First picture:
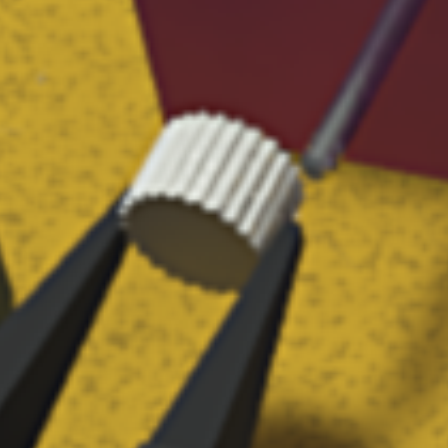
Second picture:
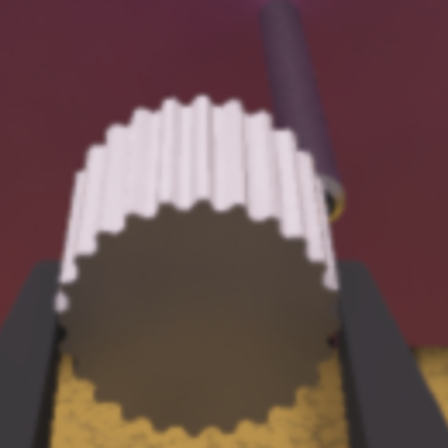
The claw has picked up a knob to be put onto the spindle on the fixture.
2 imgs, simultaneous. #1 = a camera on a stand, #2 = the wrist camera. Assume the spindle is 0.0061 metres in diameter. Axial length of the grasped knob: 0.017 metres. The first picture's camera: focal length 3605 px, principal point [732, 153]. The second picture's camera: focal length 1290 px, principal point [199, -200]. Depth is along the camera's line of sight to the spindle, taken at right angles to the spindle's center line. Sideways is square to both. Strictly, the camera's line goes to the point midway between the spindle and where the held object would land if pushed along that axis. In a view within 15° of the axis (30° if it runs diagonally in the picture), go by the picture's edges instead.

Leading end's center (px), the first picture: [233, 166]
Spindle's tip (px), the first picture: [312, 173]
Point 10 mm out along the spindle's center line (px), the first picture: [289, 216]
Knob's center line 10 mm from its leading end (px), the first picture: [209, 211]
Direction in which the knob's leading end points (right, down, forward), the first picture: [0.32, -0.74, 0.59]
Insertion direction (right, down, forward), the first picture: [0.30, -0.70, 0.65]
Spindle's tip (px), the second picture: [317, 205]
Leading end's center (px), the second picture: [198, 207]
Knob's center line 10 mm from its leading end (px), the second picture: [198, 270]
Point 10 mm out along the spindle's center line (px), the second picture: [328, 260]
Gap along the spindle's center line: 3 mm
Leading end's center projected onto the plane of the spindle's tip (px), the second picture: [197, 191]
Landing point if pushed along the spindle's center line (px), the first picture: [241, 152]
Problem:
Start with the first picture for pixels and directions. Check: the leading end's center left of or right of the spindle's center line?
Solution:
Left
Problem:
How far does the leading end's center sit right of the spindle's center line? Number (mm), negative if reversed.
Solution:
-12
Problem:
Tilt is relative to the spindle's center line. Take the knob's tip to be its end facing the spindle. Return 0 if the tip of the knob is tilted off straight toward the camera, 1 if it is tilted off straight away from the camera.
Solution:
0
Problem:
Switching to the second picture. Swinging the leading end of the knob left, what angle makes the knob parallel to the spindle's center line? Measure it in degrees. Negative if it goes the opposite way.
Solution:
2
